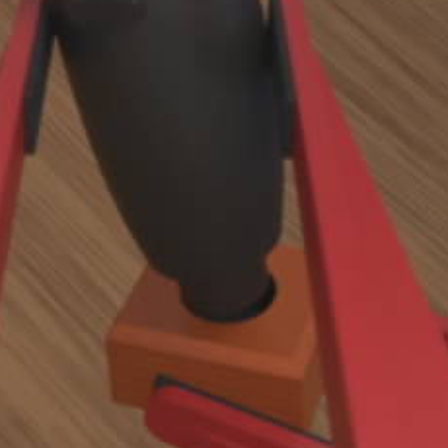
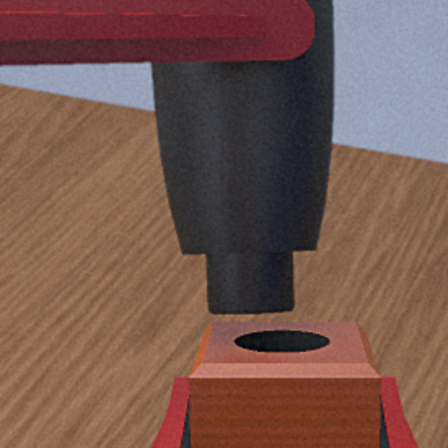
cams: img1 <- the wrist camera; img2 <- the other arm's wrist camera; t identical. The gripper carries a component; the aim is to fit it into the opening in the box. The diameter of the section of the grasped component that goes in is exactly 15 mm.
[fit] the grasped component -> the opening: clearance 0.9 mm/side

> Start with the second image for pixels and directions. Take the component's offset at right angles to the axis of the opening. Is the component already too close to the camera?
Yes
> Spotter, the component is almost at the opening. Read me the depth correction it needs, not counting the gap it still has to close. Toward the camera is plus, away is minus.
-1.4 mm
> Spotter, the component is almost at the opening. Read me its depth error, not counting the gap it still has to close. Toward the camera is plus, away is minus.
+1.4 mm
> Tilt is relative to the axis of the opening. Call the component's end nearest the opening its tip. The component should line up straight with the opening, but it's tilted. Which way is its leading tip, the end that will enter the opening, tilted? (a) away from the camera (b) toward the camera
b
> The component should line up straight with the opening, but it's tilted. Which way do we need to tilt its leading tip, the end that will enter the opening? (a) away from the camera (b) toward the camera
a
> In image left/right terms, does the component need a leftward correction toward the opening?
No
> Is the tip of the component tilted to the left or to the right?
The tip is tilted to the right.
